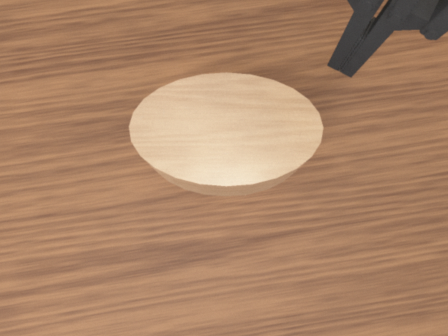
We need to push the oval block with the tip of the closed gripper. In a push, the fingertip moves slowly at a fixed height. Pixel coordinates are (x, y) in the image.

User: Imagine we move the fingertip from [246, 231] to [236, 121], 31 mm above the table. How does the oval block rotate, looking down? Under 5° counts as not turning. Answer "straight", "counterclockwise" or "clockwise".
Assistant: counterclockwise
